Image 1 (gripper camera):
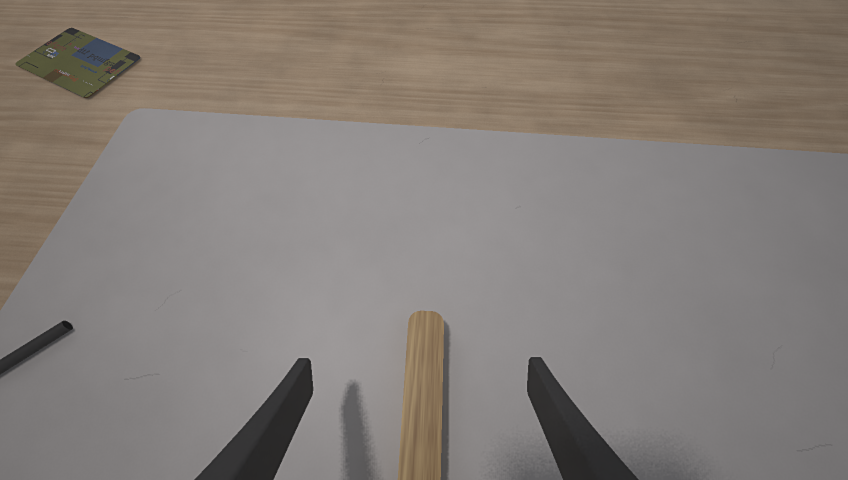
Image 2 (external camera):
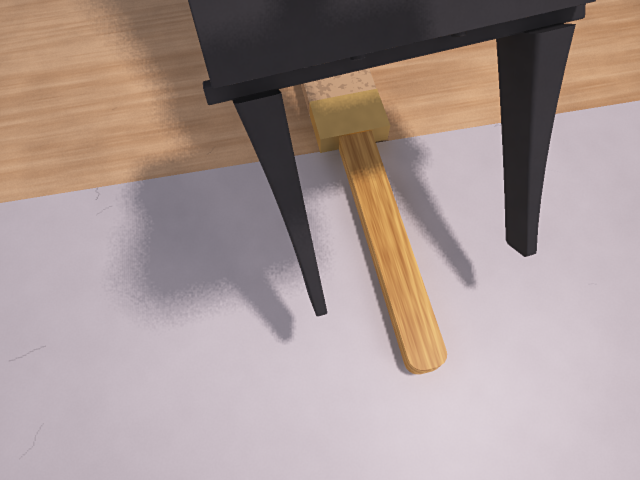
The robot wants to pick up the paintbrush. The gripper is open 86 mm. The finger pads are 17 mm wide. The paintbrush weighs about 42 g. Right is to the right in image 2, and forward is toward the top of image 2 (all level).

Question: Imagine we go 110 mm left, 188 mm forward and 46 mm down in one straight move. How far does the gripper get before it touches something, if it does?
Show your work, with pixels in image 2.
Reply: Path of the gripper's tip: [421, 277] to [216, 29]
Height above the table: 39 mm to -7 mm
After 106 mm, a finger hits the paintbrush at [374, 107].
Answer: About 106 mm
